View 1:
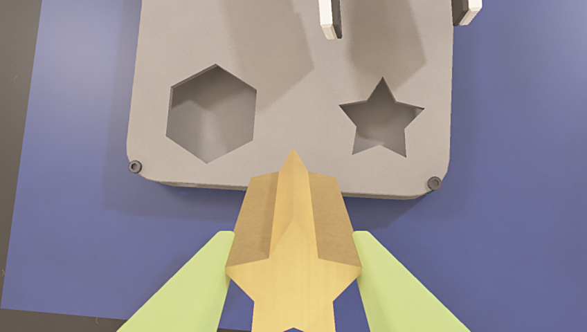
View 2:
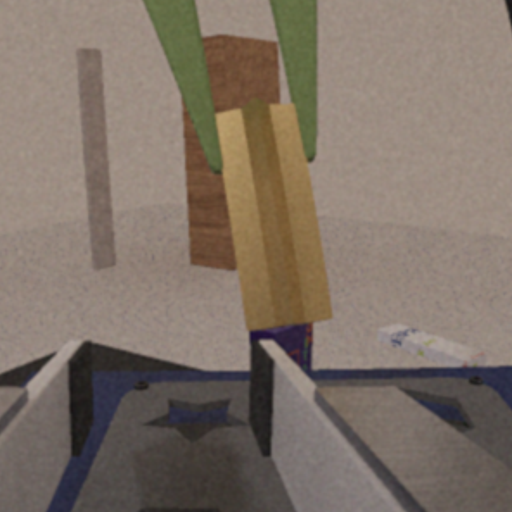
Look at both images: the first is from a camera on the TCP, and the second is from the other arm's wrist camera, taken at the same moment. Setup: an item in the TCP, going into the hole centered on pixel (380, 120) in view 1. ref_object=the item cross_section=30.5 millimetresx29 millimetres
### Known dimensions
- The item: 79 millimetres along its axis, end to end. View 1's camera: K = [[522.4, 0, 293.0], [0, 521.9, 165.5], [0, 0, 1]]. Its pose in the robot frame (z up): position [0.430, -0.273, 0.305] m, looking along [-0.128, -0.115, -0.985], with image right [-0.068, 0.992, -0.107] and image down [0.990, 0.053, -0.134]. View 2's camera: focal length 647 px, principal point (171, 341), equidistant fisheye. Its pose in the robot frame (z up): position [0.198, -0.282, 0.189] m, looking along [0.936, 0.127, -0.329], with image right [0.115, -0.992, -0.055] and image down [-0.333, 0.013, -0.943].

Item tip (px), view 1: (293, 190)
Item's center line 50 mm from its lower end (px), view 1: (293, 240)
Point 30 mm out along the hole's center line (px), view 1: (385, 101)
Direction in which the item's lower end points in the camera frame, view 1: [0.00, -0.22, 0.98]
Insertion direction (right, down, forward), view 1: [0.11, 0.13, 0.99]
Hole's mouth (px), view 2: (196, 417)
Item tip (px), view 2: (289, 325)
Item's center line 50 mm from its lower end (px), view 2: (267, 188)
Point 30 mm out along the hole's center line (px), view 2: (192, 328)
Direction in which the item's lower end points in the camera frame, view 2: [0.13, 0.99, -0.03]
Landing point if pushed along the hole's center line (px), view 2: (288, 377)
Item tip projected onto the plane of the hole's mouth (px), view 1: (298, 194)
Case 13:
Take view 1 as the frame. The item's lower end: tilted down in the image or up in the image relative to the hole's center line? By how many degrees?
Up, 21°
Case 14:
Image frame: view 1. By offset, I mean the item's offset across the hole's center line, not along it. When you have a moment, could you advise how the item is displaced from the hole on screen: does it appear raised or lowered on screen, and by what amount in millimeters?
Lowered, 29.7 mm
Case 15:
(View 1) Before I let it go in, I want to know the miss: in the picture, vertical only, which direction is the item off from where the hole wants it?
Down
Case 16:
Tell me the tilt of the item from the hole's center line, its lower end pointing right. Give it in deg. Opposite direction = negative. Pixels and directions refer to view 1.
-6
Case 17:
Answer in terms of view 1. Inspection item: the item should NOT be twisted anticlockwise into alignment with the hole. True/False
True
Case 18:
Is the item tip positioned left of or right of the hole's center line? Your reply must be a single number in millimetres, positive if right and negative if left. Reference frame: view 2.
31.3
